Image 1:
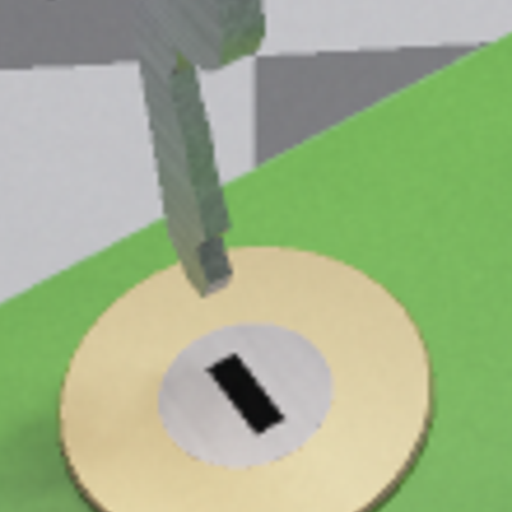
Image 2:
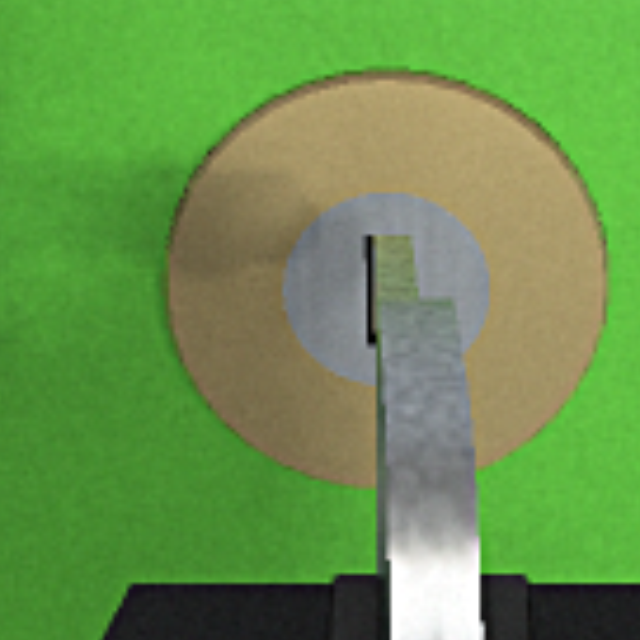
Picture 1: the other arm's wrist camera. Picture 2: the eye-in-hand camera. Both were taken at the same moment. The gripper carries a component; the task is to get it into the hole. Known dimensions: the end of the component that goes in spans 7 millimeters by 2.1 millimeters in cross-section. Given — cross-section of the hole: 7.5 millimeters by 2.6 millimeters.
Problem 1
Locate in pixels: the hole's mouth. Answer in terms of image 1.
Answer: (245, 394)
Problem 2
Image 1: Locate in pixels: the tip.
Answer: (208, 283)
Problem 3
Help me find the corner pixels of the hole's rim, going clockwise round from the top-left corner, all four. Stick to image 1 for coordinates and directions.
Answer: (205, 368), (235, 352), (286, 419), (256, 436)
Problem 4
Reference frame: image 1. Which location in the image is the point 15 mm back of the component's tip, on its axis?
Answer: (186, 150)
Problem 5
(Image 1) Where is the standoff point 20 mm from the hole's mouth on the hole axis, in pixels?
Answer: (216, 231)
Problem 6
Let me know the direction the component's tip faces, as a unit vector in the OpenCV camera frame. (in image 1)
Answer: [-0.02, 0.70, 0.71]
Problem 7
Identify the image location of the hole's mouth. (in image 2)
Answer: (386, 290)
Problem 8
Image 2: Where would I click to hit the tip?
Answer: (391, 276)
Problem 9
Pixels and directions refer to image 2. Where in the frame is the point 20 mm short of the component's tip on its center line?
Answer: (403, 410)
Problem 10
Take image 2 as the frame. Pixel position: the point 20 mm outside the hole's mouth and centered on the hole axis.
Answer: (386, 424)
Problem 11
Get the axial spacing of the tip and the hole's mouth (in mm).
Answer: 9
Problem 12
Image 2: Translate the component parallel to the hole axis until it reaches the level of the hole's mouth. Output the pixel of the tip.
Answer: (391, 225)
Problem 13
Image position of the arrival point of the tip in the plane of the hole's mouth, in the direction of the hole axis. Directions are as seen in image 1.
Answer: (220, 353)
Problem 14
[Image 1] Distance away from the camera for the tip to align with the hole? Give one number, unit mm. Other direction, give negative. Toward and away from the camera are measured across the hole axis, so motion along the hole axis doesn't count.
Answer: -4
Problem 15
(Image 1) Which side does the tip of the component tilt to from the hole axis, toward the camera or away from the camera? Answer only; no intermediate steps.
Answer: toward
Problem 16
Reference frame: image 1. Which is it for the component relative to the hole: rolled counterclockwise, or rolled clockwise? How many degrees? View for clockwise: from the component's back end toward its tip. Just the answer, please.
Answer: 0 degrees
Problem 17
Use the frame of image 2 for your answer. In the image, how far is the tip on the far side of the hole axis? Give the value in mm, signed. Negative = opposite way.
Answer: -4
